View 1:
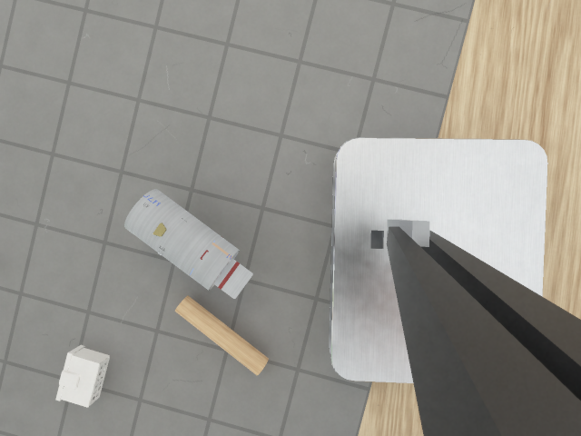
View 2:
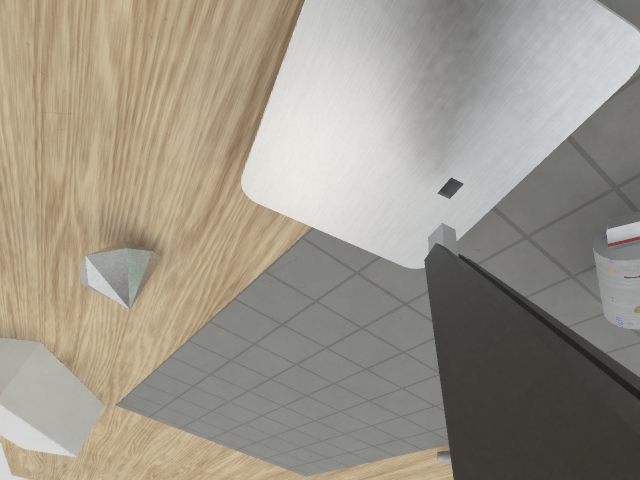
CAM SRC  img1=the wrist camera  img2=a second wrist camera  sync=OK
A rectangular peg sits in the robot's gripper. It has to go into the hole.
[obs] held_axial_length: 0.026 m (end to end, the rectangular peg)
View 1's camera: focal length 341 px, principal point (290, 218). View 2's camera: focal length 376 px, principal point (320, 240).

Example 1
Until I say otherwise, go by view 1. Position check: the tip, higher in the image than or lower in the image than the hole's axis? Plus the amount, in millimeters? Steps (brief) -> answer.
Tip at (393, 229), hole at (377, 239)
Gap along the axis ≈ 18.9 mm
Pushed straight in, it lands at (382, 226)
Its miss has a component of 12.8 px up in the image
Scale that way ≈ 2.42 px/mm
Offset = 12.8 / 2.42 = 5.3 mm
=> higher, 5.3 mm

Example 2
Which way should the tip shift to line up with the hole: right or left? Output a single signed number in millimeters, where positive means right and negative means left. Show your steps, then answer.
Tip at (393, 229), hole at (377, 239)
Gap along the axis ≈ 18.9 mm
Pushed straight in, it lands at (382, 226)
Its miss has a component of 4.7 px right
Scale that way ≈ 2.45 px/mm
Offset = 4.7 / 2.45 = 1.9 mm
=> -1.9

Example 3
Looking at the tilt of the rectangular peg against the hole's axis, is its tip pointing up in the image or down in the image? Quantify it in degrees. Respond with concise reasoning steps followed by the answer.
Tip at (393, 229)
20 mm back along its center line: (413, 232)
If it were straight, that would be at (411, 233)
The difference has a component of 0.8 px up in the image
At about 3.34 px/mm, that's 0.8 / 3.34 = 0.2 mm
Its tail end leans asin(0.2 / 20) = 1° that way, so its tip points down in the image
=> down, 1°

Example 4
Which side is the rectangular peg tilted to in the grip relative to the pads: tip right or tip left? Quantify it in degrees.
0°

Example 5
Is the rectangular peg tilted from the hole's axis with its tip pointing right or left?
left

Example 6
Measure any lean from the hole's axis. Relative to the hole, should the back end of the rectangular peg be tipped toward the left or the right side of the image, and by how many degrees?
Toward the left side, 2 degrees
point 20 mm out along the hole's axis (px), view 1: (389, 244)
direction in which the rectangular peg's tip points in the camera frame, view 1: [0.01, -0.01, 1.00]
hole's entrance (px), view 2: (450, 188)
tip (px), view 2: (441, 233)
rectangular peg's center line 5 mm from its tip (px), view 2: (442, 244)
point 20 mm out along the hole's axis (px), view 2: (457, 227)
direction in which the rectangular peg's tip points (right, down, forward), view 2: [0.18, -0.68, 0.71]
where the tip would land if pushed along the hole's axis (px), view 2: (436, 197)

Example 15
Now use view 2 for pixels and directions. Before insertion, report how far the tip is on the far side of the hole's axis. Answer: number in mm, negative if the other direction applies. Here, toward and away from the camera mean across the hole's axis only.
2.6

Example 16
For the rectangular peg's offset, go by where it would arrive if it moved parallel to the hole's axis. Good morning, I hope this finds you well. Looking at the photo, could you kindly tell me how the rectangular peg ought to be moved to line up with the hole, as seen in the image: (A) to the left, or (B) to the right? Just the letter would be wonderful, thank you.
B

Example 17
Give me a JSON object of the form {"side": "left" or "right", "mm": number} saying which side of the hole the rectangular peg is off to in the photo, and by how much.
{"side": "left", "mm": 5.0}
